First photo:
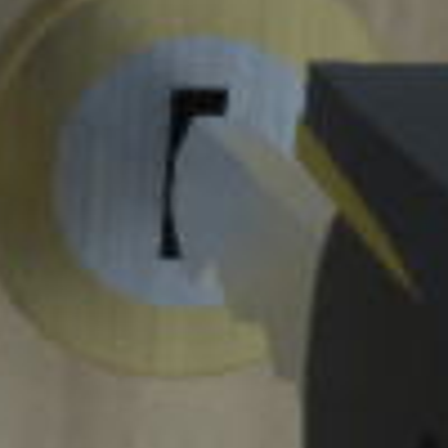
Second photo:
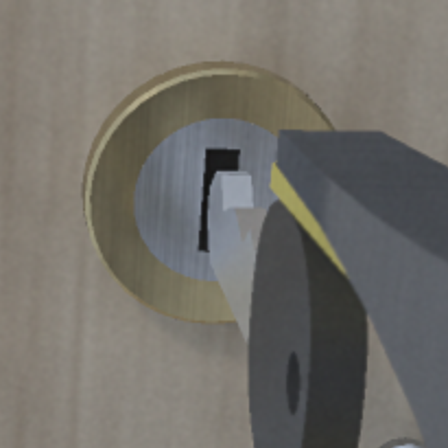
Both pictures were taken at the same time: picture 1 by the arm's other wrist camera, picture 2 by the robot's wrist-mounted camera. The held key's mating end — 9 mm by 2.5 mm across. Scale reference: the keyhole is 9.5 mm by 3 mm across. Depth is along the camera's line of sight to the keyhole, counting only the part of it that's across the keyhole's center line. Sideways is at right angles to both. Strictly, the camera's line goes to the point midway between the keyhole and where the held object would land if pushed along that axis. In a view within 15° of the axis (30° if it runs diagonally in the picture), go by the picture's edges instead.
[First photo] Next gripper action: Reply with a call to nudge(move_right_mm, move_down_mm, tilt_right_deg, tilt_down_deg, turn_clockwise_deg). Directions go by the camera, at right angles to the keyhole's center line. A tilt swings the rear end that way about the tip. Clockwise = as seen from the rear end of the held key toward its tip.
nudge(0.2, -0.2, 0, 0, 0)

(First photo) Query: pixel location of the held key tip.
(196, 183)

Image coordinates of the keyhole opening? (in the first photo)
(193, 173)

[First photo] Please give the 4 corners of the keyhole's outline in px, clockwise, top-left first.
(171, 86), (228, 86), (214, 259), (158, 259)

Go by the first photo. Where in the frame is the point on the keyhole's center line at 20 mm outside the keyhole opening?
(308, 297)

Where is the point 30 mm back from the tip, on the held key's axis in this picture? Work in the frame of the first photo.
(387, 390)

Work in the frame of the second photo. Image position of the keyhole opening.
(218, 200)

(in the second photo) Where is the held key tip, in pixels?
(222, 203)

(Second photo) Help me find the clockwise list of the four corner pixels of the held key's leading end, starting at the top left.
(209, 188), (238, 188), (235, 218), (207, 217)

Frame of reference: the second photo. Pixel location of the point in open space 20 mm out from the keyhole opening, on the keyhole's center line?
(258, 275)

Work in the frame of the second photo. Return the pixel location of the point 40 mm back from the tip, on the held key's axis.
(320, 383)

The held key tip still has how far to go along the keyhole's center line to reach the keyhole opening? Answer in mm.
1.3 mm

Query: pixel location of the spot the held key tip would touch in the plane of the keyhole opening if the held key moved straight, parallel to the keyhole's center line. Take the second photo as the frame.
(220, 199)

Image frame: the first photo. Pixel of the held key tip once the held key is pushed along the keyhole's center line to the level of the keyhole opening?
(190, 176)
